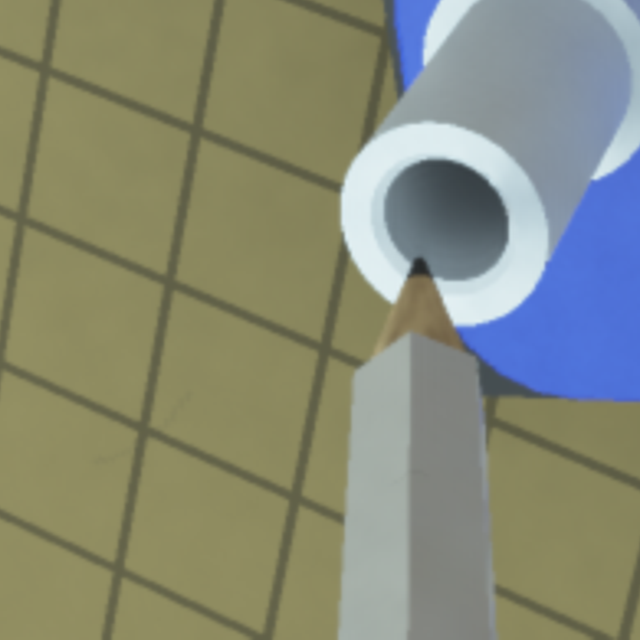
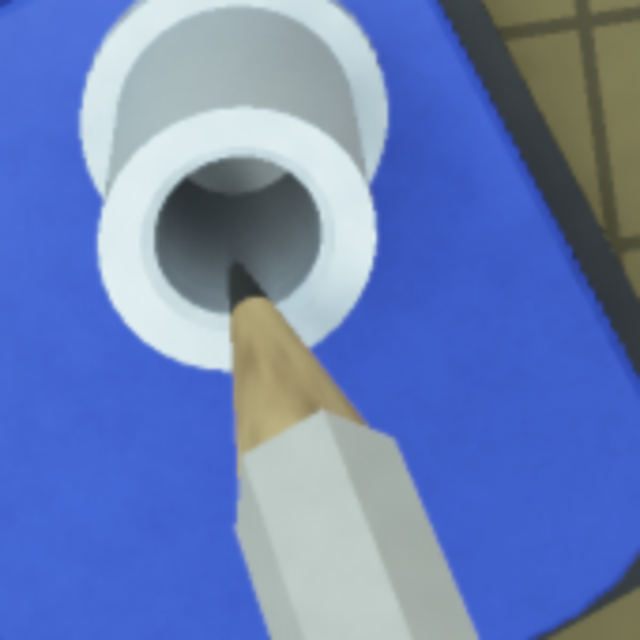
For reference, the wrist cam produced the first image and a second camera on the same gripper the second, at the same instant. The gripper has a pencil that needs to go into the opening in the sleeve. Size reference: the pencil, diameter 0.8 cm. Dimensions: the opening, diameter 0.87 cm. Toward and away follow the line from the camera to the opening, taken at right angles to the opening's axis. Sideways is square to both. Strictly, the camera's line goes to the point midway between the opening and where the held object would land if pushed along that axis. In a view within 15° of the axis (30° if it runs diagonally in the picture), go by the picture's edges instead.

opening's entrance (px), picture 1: (443, 224)
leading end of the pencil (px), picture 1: (419, 262)
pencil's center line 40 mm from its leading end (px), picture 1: (419, 607)
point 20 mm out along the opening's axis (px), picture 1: (342, 383)
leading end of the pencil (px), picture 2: (235, 269)
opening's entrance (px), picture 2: (238, 239)
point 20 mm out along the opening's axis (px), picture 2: (241, 368)
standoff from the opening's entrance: 5 mm
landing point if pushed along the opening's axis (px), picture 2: (235, 240)
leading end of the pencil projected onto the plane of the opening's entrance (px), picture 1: (442, 227)
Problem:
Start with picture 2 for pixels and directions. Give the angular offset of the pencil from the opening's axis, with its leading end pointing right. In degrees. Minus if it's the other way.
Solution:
-10
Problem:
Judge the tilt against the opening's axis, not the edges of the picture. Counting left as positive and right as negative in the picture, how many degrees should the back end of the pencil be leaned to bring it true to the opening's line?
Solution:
10°
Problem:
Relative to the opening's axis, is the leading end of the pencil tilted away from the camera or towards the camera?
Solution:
towards
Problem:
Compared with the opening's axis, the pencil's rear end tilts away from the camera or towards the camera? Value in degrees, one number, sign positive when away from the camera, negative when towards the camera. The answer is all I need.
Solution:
15
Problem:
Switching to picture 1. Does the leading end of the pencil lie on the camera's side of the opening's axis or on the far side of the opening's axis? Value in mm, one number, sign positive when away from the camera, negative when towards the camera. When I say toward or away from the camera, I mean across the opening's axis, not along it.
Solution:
0
